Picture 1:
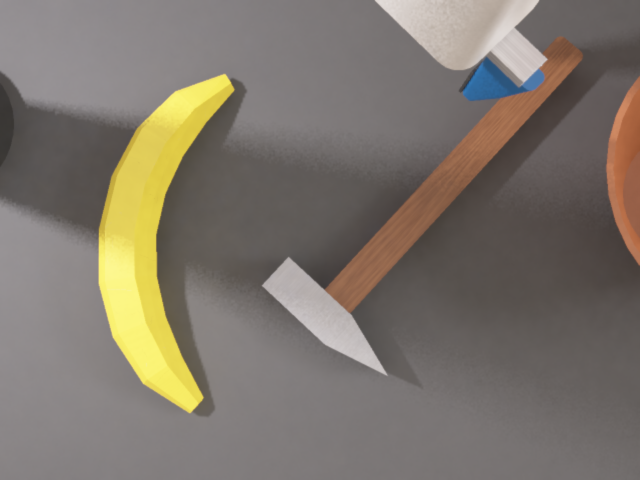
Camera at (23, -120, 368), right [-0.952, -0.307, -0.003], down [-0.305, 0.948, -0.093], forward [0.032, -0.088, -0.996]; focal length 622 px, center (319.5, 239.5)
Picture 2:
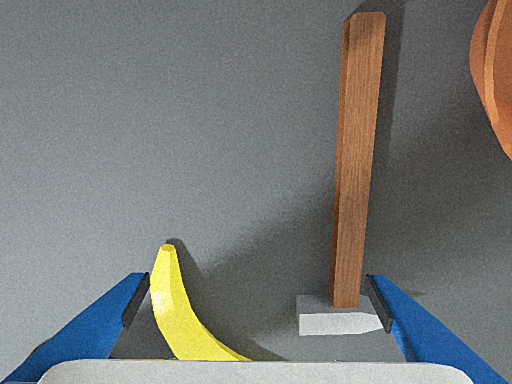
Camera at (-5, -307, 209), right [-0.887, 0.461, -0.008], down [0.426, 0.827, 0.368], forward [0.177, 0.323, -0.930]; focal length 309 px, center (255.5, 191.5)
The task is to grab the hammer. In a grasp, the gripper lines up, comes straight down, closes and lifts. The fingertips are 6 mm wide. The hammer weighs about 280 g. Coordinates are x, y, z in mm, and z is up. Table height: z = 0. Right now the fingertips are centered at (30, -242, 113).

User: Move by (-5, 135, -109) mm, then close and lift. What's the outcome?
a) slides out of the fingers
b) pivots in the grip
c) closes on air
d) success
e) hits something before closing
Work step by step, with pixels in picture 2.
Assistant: Open fingertips: (288, 312) and (385, 313)
Their height above the table: 4 mm
Way in: clear.
The fingers overlap it by 18 mm from their tips.
They meet a corner or a slope.
That's too steep for friction to hold.
Answer: a
